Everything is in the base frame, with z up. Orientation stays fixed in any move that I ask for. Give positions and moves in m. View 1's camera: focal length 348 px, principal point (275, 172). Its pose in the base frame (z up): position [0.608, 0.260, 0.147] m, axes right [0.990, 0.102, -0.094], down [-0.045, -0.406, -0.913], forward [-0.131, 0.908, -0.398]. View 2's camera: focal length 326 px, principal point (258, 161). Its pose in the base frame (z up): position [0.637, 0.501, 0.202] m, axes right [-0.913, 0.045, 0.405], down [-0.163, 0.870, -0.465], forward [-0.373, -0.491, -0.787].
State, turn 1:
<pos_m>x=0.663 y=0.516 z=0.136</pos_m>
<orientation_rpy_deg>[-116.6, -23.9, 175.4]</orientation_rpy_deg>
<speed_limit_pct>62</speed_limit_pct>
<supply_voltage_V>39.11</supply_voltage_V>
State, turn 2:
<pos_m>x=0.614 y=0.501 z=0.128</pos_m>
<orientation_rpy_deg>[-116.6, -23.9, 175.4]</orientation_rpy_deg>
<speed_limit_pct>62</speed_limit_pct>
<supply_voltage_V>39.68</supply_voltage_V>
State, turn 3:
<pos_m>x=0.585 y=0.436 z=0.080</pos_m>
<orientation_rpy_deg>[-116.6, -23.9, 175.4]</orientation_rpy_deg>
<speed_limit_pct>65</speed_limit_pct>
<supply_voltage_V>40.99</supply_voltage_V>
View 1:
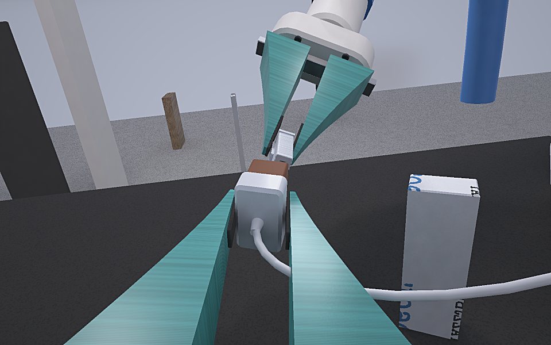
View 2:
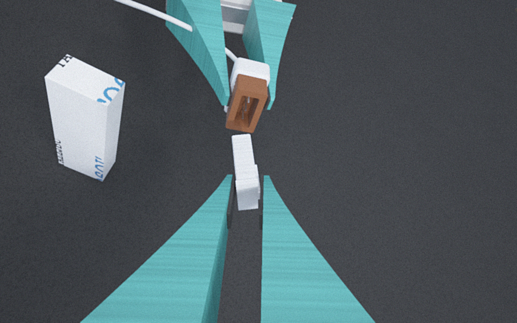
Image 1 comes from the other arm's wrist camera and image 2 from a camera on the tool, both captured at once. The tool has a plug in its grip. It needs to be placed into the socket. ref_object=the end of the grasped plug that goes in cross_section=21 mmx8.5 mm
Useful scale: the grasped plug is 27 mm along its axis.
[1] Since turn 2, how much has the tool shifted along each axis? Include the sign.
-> x=-0.029 y=-0.065 z=-0.048

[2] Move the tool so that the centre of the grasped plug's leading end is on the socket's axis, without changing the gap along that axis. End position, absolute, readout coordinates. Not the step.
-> x=0.585 y=0.435 z=0.085
